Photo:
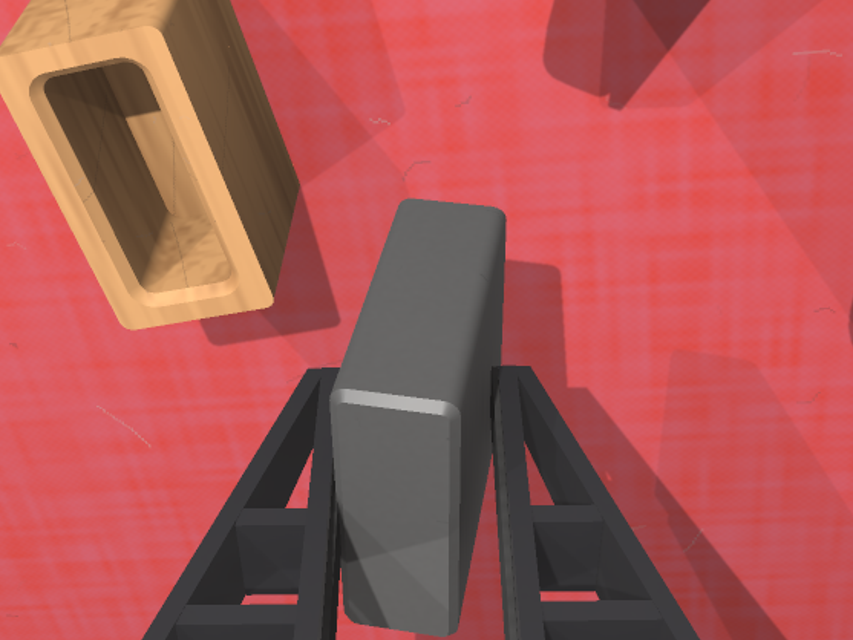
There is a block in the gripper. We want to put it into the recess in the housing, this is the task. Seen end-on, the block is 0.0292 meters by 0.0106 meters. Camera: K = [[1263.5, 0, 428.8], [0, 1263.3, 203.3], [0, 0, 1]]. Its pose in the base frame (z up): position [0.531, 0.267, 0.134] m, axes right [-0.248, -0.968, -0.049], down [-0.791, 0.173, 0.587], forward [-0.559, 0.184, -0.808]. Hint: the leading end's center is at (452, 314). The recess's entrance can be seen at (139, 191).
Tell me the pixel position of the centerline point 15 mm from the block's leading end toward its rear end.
(425, 416)

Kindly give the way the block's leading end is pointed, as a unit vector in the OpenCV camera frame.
[0.18, -0.56, 0.81]

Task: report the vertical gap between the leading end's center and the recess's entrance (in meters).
0.012

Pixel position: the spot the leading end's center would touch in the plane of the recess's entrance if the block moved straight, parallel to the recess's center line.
(456, 242)

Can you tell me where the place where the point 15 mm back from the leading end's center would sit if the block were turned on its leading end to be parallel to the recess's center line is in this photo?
(446, 420)

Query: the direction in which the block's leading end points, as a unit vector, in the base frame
[-0.05, -0.12, -0.99]

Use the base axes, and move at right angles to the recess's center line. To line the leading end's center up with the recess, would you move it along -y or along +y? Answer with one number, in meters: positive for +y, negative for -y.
0.032

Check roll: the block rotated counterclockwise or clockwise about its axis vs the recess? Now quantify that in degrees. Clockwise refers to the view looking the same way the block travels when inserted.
14 degrees clockwise

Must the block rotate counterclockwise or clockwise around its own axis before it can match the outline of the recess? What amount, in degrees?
14 degrees counterclockwise

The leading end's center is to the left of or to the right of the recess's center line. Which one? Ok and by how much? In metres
0.035 m right

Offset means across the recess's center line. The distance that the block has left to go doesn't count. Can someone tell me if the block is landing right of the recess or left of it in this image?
It's landing right of it.

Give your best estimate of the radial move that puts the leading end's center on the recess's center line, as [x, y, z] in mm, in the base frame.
[14.2, 32.2, 0.0]

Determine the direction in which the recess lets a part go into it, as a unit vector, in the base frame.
[0.00, 0.00, -1.00]

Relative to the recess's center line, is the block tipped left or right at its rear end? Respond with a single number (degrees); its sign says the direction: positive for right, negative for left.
-8

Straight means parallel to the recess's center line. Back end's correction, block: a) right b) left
a

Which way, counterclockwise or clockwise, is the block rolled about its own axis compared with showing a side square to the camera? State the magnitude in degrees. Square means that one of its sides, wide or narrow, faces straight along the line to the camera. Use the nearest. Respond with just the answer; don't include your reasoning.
11 degrees counterclockwise
